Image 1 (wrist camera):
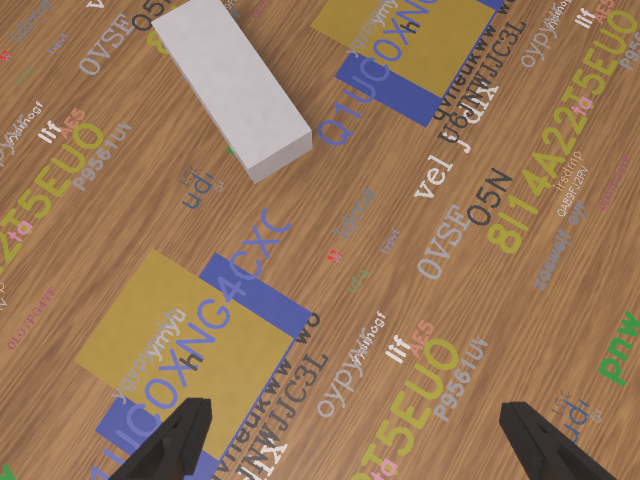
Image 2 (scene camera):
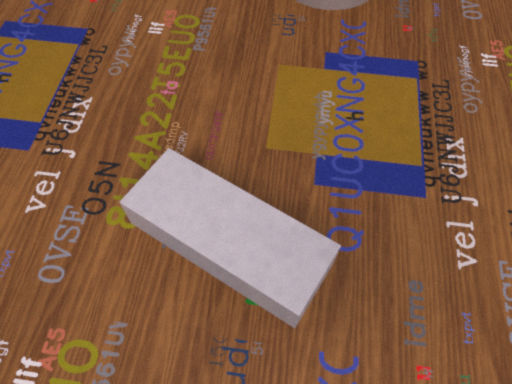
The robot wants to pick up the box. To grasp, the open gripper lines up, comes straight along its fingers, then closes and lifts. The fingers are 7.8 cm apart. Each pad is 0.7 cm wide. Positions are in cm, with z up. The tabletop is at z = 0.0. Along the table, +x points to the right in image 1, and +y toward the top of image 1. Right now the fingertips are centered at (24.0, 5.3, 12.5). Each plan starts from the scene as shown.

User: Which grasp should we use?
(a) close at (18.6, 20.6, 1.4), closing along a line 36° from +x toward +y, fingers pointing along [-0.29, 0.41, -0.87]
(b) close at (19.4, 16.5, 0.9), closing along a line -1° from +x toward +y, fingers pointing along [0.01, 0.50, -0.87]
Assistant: (a)

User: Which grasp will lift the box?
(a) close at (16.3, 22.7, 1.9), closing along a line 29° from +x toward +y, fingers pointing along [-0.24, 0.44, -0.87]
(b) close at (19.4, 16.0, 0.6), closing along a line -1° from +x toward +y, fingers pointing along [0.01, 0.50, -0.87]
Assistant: (a)

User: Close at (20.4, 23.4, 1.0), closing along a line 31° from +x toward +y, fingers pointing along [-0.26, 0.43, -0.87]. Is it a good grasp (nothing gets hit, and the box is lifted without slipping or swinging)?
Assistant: No

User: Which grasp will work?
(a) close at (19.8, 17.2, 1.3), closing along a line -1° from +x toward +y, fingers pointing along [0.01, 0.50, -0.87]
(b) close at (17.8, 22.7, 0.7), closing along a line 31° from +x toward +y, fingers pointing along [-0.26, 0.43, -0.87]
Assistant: (b)

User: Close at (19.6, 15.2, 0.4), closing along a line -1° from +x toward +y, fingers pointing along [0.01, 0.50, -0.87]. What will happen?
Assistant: The fingers miss it, and close on air.

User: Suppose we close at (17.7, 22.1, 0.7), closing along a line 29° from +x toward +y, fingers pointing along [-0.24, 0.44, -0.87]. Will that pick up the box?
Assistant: Yes

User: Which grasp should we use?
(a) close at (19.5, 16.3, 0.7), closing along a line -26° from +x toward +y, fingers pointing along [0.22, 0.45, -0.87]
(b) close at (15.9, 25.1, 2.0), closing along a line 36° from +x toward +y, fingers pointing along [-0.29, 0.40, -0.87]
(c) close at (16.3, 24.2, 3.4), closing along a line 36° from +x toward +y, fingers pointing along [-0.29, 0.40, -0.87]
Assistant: (b)

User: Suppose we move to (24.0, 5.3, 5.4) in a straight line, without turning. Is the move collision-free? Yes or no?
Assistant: Yes

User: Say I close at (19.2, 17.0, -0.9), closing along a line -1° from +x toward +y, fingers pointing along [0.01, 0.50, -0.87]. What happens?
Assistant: A finger hits the table on the way in.
